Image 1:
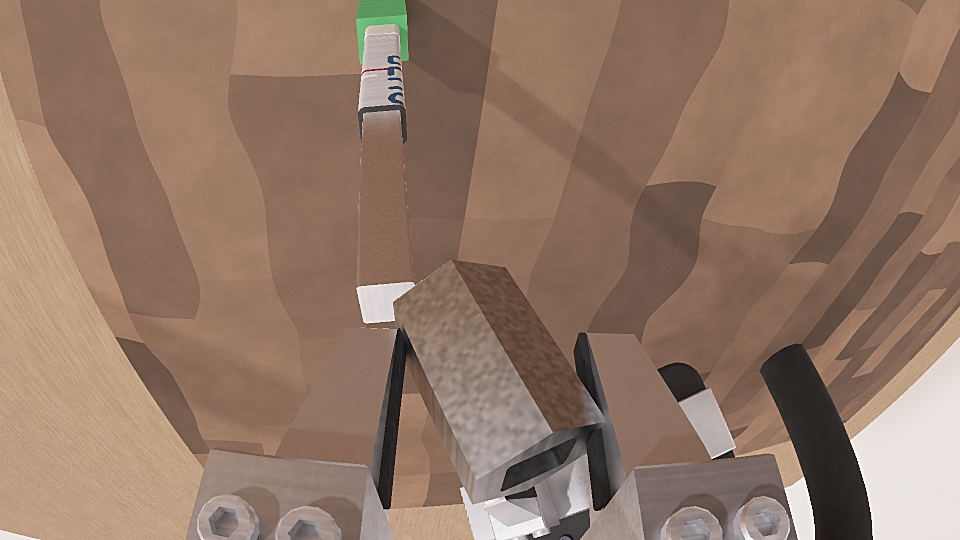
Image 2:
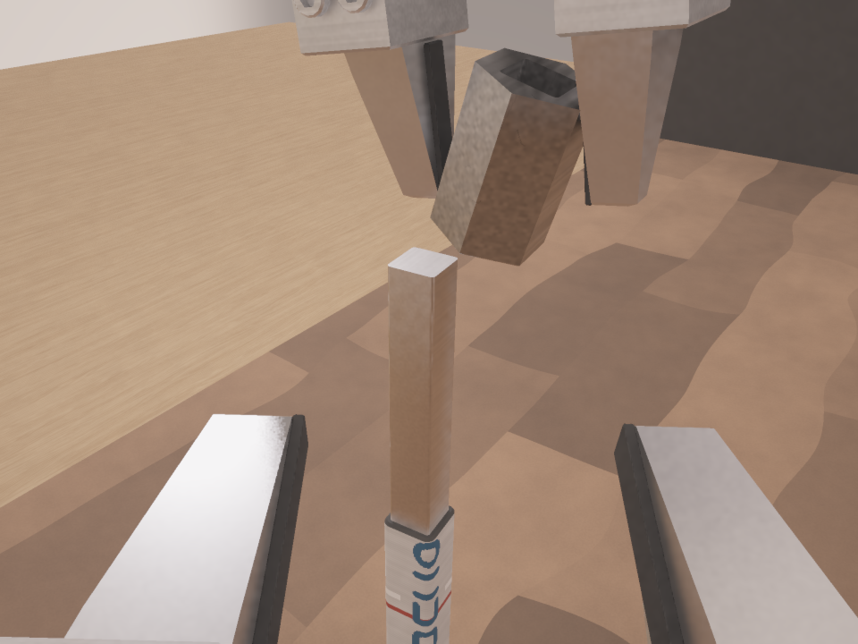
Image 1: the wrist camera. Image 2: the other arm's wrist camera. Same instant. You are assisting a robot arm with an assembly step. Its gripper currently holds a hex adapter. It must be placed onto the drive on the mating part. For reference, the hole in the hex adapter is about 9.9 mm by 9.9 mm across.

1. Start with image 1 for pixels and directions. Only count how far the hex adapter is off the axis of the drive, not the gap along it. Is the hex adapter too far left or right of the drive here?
right
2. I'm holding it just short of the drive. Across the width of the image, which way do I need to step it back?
To the left.
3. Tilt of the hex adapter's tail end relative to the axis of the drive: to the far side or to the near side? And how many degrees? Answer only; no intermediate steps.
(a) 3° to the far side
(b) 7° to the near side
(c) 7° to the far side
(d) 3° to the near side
a
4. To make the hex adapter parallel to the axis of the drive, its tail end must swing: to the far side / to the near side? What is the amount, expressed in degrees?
Near side, 3°
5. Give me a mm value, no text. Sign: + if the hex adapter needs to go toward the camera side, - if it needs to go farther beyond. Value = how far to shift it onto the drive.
-5
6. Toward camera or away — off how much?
5 mm toward the camera.
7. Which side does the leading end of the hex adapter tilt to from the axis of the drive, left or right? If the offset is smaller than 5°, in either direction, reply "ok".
Left
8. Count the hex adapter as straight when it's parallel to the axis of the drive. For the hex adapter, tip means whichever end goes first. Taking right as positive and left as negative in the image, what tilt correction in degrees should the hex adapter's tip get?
16°
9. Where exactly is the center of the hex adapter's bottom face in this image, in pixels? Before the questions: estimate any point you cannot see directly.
(449, 304)
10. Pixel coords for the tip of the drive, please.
(388, 303)
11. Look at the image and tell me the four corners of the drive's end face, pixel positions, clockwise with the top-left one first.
(356, 286), (414, 281), (417, 318), (363, 323)
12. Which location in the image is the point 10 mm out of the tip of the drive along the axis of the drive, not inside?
(390, 351)
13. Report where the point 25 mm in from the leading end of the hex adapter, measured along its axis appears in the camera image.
(526, 444)
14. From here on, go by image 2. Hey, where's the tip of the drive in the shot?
(423, 261)
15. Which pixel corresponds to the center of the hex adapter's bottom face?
(487, 231)
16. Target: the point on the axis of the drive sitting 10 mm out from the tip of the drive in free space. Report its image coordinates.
(423, 208)
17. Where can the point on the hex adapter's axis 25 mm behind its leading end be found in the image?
(533, 97)
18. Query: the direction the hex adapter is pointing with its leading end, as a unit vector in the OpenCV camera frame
[-0.24, 0.75, 0.62]
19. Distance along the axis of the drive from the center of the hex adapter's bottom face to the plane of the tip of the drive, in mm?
6 mm
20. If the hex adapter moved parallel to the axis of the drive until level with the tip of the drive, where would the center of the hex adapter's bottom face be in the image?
(485, 263)
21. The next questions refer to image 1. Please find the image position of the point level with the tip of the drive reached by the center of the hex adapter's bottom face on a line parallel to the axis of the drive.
(445, 276)
